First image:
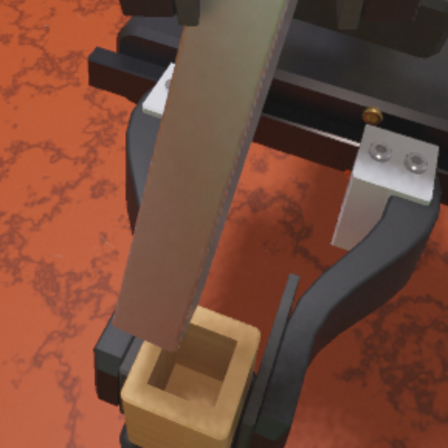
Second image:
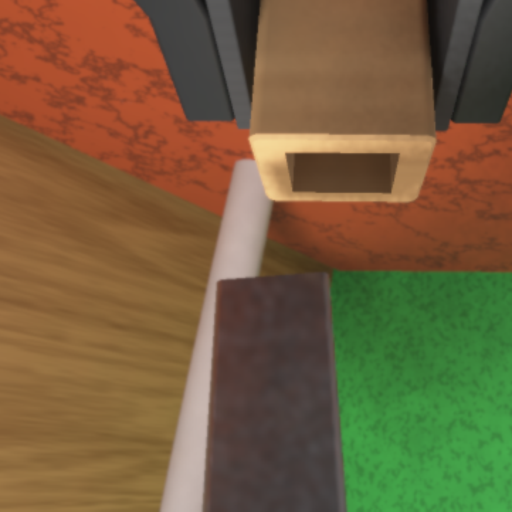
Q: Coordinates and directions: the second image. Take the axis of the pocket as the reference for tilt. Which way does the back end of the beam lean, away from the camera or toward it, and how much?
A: Toward the camera, 17 degrees.

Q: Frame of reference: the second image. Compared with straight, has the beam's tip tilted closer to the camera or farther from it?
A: Farther from the camera.

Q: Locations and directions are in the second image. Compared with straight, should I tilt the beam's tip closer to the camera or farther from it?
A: Closer to the camera.

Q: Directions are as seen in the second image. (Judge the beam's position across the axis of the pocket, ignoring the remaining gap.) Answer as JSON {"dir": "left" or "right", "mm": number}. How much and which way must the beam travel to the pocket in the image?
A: {"dir": "right", "mm": 6.0}

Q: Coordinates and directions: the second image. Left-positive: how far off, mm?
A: 6.0 mm

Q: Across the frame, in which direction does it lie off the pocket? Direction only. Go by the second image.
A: left

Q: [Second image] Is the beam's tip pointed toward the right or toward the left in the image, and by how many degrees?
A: Toward the left, 4°

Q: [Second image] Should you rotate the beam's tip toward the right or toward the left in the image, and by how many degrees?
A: Toward the right, 4°

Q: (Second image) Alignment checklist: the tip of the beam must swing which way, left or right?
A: right
